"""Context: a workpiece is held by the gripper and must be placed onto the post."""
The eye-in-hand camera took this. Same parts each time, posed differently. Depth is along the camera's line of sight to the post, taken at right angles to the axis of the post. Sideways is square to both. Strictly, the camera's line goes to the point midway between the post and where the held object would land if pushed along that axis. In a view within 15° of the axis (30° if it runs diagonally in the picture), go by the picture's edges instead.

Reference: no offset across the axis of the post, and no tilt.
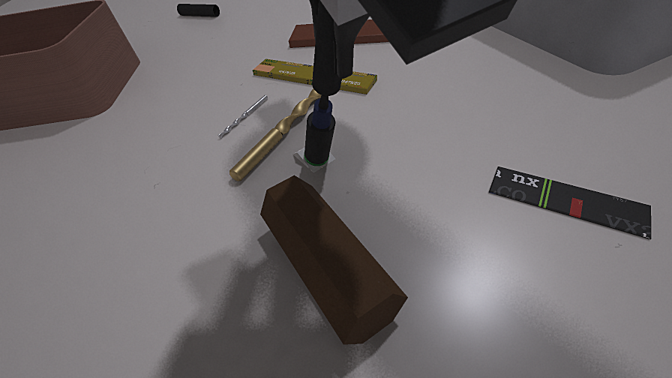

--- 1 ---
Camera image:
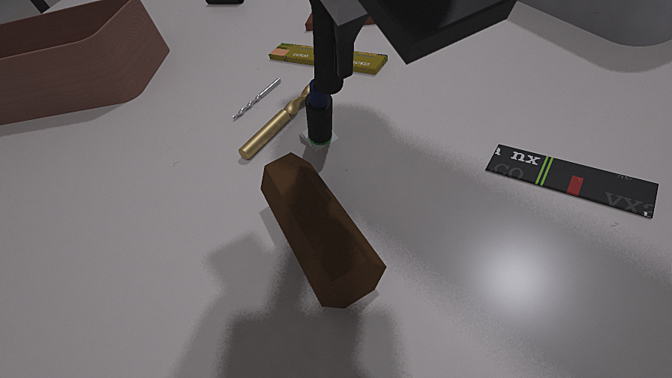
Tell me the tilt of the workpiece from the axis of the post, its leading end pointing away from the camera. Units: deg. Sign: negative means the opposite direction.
1.7
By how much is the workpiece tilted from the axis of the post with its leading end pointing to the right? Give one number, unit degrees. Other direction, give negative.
-0.7
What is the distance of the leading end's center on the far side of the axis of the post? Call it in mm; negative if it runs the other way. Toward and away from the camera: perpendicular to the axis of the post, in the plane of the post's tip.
-12
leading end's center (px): (328, 83)

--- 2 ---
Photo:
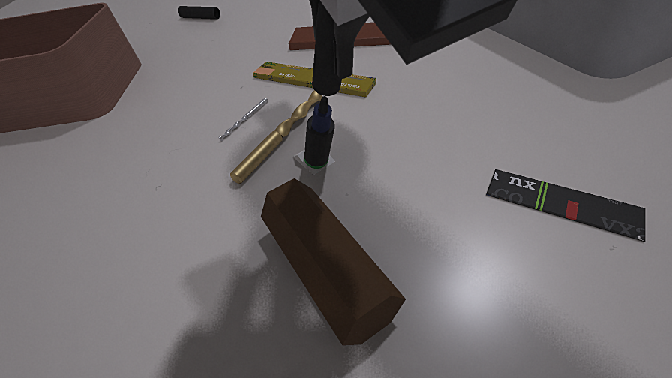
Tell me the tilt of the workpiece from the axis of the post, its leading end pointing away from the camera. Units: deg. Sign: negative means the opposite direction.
0.0
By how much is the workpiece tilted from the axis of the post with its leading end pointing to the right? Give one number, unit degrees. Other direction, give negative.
0.0
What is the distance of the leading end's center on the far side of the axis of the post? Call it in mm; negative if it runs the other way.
0
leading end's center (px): (326, 85)

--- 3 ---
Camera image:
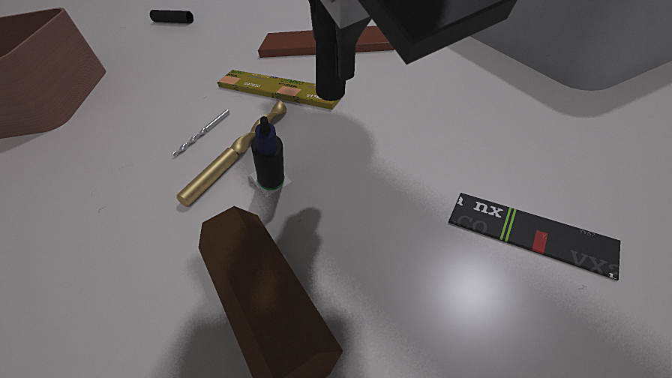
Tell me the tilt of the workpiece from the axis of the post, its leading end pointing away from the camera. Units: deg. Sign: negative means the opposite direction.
-9.7
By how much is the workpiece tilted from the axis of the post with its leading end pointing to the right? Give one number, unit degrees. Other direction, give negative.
3.9
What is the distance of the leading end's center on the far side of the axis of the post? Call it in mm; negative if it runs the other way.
14
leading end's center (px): (330, 91)

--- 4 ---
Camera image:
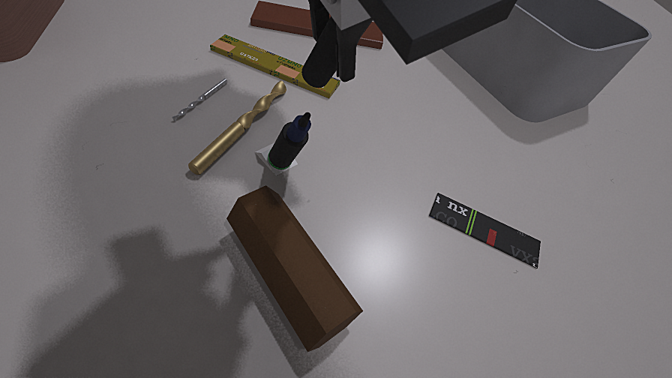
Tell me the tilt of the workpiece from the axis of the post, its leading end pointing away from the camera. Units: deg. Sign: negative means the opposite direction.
2.5
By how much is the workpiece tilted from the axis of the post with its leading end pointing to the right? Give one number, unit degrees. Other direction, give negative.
-2.1
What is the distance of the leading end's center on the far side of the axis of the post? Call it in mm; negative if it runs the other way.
9
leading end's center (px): (315, 75)

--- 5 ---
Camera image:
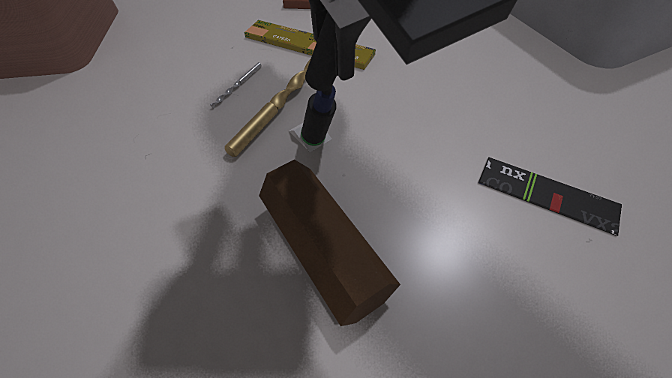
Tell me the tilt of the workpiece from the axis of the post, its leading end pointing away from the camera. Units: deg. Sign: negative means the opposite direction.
-3.5
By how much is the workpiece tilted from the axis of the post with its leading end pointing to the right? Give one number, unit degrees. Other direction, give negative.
-5.5
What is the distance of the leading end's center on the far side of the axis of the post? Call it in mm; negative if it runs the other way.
-3
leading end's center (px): (319, 79)

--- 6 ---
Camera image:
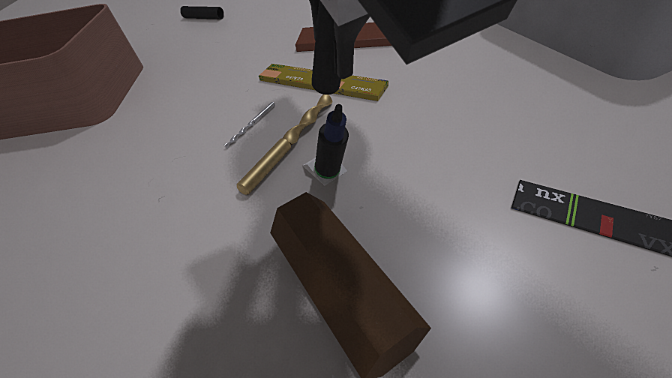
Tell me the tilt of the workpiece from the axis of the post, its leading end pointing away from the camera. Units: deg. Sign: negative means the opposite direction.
1.8
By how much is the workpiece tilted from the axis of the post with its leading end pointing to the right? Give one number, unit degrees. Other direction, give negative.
-1.3
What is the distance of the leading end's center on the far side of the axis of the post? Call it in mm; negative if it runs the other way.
11
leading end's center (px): (325, 83)

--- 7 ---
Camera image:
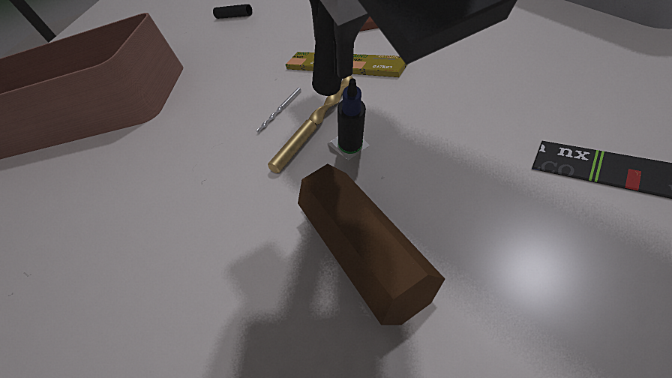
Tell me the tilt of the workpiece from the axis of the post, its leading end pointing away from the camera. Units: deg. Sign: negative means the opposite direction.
-1.8
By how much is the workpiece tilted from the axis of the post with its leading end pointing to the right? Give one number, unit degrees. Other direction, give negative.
-8.2
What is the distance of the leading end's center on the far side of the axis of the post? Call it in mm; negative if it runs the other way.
-6
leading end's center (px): (326, 85)
